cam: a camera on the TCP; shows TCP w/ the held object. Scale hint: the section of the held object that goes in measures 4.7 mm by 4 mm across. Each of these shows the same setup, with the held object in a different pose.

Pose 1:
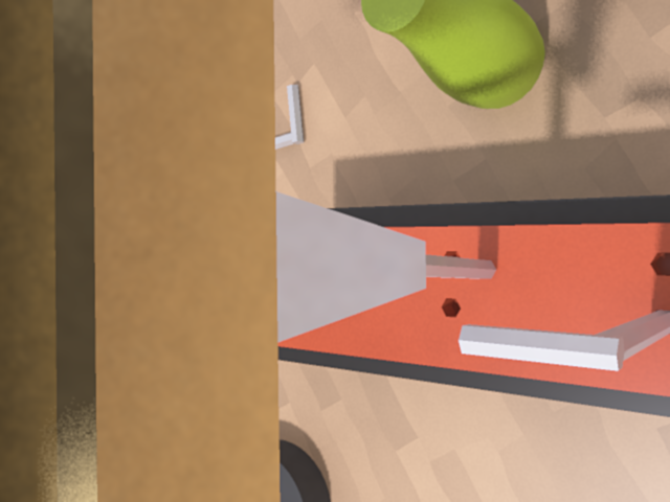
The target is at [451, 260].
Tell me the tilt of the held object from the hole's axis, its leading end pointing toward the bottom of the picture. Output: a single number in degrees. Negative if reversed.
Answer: 2

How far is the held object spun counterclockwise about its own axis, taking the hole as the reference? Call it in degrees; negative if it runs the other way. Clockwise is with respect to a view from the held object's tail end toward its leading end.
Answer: 2

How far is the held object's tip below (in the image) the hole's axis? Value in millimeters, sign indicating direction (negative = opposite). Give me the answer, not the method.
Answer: 2.3

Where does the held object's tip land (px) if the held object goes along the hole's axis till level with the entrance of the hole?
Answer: [487, 269]

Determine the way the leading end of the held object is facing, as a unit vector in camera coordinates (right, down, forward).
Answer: [0.59, 0.04, 0.81]

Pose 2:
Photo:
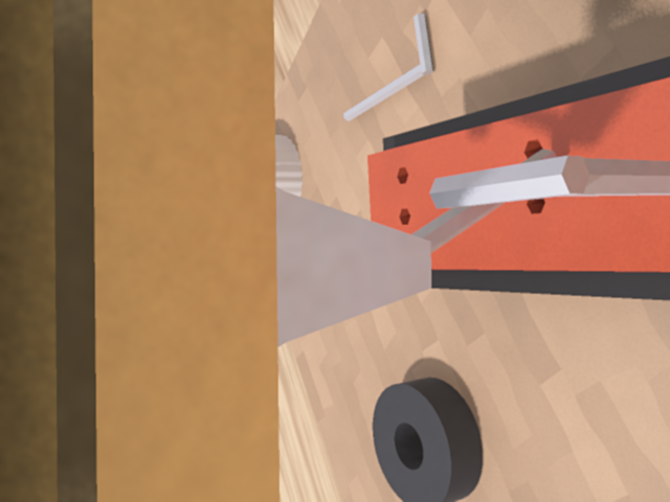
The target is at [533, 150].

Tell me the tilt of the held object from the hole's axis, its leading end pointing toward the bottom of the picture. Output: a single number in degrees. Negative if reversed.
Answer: -25

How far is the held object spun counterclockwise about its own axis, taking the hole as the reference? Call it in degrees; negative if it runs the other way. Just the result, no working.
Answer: -22

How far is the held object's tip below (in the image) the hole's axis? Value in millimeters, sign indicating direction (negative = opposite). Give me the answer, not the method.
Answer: 1.5

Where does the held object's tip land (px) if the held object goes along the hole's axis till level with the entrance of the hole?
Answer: [560, 158]

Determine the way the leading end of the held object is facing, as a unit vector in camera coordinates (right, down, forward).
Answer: [0.76, -0.47, 0.45]

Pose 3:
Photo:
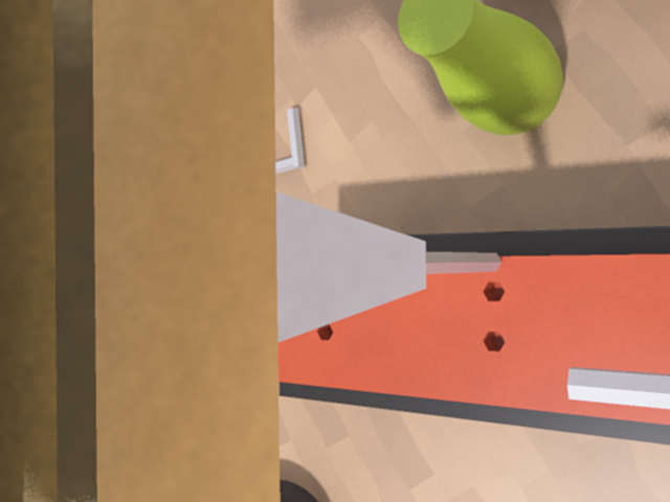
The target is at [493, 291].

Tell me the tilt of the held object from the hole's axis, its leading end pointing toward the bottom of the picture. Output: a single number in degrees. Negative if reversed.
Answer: -1

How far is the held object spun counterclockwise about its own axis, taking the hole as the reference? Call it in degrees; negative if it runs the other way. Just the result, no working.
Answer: 0

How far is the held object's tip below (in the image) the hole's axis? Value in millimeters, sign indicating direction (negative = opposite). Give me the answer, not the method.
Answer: -6.6

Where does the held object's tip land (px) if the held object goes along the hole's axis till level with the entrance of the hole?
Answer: [492, 262]

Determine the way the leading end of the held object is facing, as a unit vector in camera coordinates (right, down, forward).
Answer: [0.61, 0.00, 0.79]

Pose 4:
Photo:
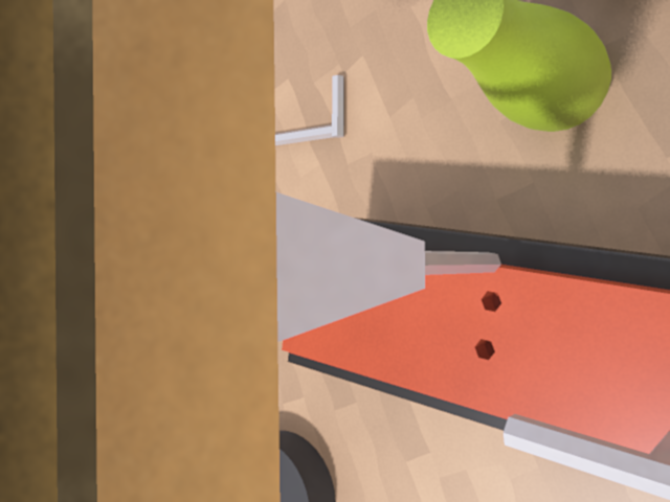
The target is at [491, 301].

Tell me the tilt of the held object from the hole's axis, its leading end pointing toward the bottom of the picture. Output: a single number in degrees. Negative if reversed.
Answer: 0

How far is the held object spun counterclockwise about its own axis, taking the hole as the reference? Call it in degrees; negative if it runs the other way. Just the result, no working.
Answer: -3

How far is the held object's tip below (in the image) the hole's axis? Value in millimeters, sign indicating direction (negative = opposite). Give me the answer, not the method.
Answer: -8.7

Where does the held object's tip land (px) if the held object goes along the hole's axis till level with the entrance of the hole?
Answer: [493, 262]

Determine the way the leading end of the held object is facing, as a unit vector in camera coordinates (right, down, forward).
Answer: [0.61, 0.00, 0.79]

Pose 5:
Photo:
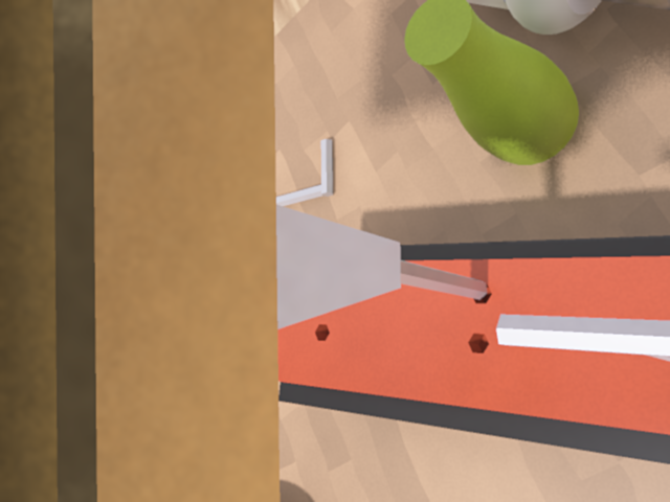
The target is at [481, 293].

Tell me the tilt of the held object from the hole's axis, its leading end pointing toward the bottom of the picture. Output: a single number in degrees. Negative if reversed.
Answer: -2

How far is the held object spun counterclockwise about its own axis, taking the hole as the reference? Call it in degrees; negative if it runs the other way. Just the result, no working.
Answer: -18

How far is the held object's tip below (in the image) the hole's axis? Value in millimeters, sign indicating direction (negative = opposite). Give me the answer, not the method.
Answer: -0.8

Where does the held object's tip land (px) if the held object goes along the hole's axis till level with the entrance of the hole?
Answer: [479, 289]

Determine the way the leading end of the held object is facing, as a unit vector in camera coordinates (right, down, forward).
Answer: [0.63, 0.14, 0.77]

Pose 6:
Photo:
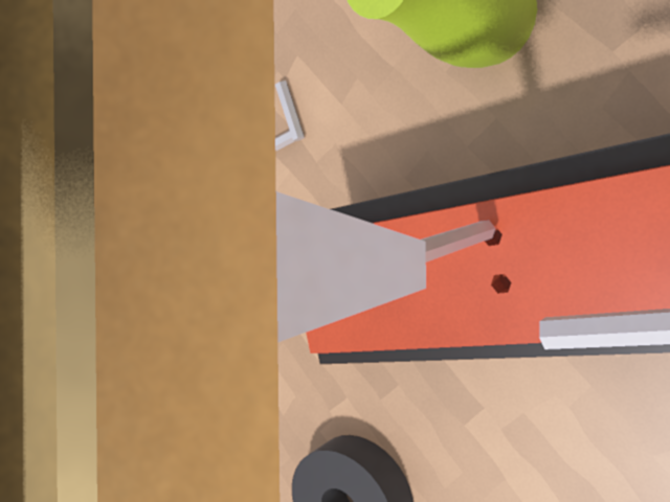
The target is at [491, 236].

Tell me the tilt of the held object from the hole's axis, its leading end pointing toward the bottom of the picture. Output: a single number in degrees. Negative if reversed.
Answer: 0

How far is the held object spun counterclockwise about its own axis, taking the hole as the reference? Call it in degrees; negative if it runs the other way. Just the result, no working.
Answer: -1

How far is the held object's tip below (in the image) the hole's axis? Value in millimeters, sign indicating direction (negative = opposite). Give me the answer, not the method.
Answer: -1.8

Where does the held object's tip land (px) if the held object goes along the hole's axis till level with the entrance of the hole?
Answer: [490, 228]

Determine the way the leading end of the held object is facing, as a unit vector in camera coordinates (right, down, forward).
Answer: [0.58, -0.17, 0.80]
